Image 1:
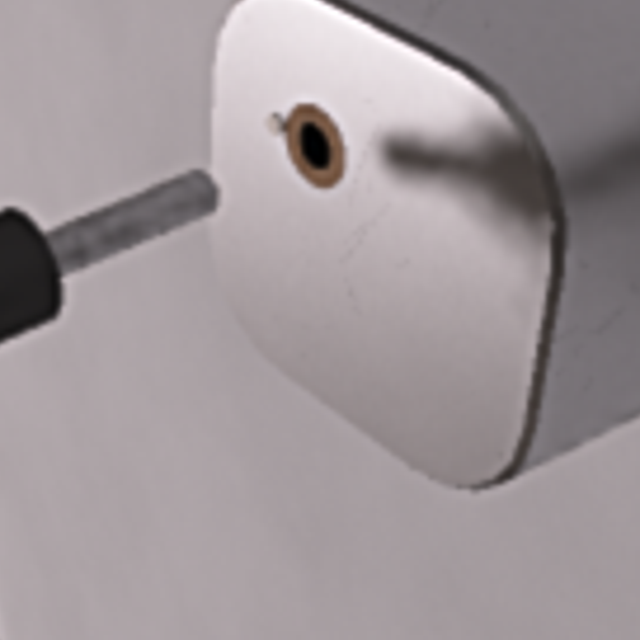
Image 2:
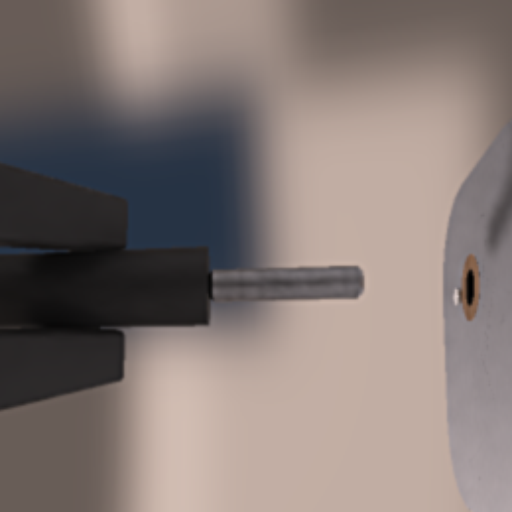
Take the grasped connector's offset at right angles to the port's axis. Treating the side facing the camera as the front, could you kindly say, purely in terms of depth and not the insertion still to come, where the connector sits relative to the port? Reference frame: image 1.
In front of it
